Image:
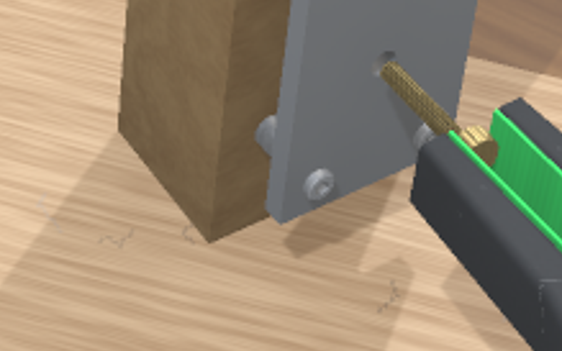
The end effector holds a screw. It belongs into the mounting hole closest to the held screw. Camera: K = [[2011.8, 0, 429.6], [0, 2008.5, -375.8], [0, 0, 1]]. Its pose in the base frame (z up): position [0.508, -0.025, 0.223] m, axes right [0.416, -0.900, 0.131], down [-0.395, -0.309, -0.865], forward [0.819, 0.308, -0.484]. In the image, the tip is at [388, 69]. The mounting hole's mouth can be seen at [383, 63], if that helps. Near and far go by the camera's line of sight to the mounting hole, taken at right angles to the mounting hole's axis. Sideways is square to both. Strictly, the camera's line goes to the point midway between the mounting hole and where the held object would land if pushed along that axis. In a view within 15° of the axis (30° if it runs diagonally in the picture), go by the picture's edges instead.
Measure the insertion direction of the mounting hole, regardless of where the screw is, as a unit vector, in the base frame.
[0.47, 0.88, 0.00]
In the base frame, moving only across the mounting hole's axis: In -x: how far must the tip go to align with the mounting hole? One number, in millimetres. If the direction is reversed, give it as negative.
-0.4
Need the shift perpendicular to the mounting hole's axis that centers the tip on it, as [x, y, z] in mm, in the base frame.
[0.4, -0.2, -0.3]
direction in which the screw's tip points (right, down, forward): [-0.60, -0.46, 0.66]
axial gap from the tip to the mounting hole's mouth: 1.5 mm
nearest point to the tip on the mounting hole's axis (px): [390, 70]
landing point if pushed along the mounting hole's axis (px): [381, 62]
